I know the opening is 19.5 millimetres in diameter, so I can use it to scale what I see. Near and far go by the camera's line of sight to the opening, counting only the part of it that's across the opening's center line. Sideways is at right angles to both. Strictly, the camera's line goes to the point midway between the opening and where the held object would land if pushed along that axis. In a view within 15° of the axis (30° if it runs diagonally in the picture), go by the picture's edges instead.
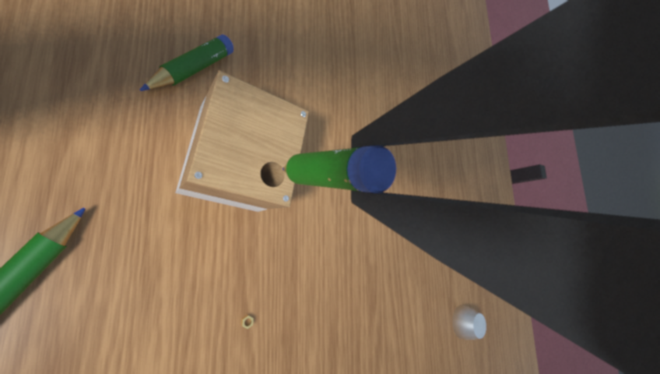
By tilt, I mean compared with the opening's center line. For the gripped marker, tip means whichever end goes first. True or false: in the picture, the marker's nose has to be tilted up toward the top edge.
False

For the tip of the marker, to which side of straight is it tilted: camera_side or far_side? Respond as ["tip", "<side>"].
["tip", "far_side"]

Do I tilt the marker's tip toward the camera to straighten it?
Yes.

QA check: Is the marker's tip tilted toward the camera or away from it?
The tip is tilted 5° away from the camera.

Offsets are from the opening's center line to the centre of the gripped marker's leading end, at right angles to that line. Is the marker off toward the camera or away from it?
toward

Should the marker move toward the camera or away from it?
away
